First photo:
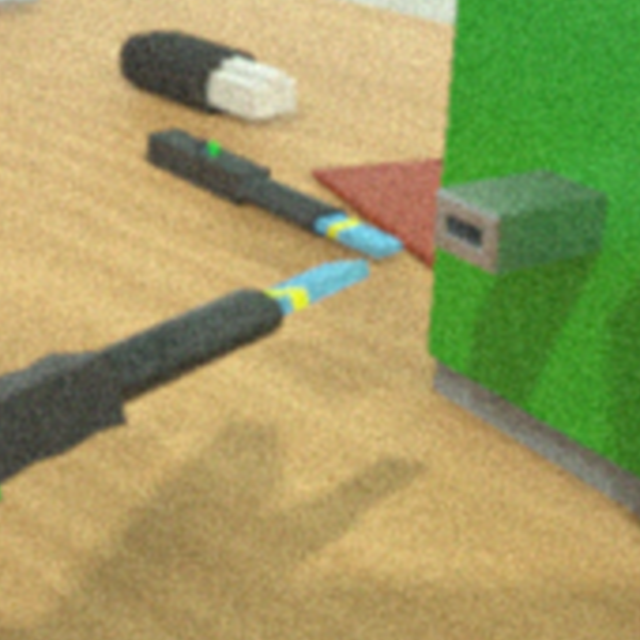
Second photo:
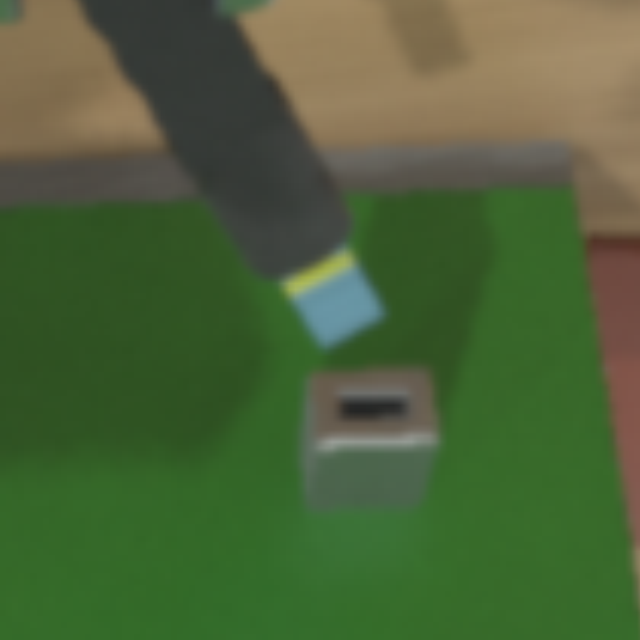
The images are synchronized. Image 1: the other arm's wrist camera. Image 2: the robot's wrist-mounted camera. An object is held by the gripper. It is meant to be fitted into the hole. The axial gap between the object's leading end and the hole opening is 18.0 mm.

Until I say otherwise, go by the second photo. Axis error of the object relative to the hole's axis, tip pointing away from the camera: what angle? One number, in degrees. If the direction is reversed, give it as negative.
+4.2
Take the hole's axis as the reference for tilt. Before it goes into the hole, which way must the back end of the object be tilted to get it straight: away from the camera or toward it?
The back end must be tilted 4.2° away from the camera.
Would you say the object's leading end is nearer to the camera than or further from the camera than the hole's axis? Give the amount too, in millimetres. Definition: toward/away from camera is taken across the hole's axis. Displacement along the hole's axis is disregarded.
1.0 mm nearer
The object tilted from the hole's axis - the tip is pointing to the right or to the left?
Right
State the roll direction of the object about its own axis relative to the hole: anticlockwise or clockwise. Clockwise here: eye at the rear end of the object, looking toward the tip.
Anticlockwise
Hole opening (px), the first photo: (462, 231)
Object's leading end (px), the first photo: (348, 269)
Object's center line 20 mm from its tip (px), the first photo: (219, 328)
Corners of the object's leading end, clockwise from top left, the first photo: (326, 263), (367, 259), (371, 275), (330, 279)
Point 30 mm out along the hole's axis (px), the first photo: (231, 281)
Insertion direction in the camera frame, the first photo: [0.84, -0.15, 0.52]
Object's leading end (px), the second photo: (349, 322)
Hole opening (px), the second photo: (373, 405)
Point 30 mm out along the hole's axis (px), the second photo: (403, 252)
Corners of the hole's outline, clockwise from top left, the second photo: (337, 393), (407, 390), (410, 417), (339, 419)
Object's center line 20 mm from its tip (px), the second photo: (284, 215)
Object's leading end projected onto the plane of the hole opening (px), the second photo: (335, 408)
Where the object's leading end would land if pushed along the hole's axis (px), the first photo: (482, 239)
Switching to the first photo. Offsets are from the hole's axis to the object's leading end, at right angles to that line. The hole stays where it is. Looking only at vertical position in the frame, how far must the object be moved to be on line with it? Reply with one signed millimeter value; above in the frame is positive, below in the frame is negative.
+1.3 mm
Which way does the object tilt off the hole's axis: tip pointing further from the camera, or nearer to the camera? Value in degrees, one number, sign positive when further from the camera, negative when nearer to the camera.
+15.1
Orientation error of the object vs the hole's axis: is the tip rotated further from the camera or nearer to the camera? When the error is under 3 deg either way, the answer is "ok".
Further
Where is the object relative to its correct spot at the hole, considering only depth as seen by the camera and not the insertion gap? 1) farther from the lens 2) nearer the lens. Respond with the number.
2
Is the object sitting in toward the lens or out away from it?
in
